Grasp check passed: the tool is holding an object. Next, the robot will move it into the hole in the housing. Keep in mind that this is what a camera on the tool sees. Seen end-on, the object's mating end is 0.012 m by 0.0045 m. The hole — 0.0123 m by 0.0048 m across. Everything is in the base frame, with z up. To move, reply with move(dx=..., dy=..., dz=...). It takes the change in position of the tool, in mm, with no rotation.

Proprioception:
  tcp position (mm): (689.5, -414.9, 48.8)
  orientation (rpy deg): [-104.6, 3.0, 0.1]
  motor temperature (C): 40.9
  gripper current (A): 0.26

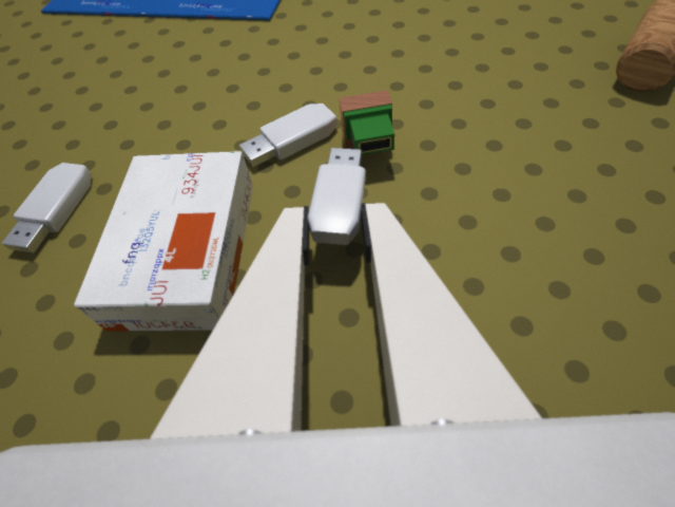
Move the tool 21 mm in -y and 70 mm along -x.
move(dx=-70.0, dy=-21.0, dz=0.0)
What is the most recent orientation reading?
[-104.6, 3.0, 0.1]
